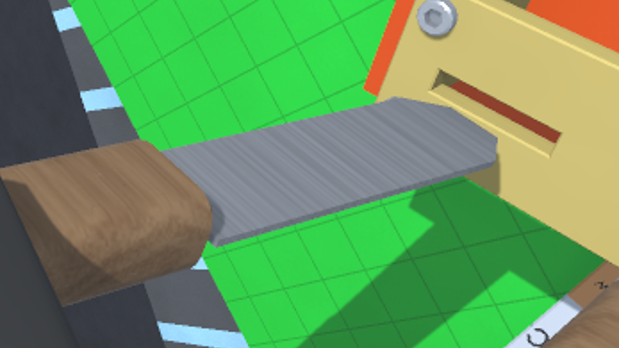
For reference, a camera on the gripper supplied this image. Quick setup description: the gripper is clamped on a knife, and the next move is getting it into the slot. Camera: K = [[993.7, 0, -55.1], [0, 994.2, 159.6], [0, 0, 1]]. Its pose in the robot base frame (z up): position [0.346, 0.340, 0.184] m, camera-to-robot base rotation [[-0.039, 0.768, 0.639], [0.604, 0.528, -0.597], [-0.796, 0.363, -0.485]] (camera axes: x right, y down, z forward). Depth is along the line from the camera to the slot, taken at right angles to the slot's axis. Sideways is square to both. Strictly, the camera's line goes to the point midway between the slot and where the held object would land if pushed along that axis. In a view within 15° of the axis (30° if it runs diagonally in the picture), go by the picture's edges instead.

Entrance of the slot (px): [491, 111]
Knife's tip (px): [473, 123]
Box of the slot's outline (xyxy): [429, 70, 560, 155]
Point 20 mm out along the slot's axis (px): [430, 150]
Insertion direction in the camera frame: [0.80, -0.36, 0.48]
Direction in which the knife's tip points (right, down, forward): [0.86, -0.17, 0.47]
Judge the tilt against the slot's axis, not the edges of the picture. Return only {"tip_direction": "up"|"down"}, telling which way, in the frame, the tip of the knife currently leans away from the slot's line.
{"tip_direction": "down"}
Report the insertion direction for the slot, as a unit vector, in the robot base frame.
[0.00, 0.00, -1.00]
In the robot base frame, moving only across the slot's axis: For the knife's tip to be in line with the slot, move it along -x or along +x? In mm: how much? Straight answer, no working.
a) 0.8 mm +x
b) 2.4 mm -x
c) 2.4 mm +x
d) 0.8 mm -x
a
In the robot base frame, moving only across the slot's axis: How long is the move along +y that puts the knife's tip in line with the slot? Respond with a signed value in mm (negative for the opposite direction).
-0.4
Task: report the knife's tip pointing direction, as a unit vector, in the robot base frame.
[0.14, 0.15, -0.98]
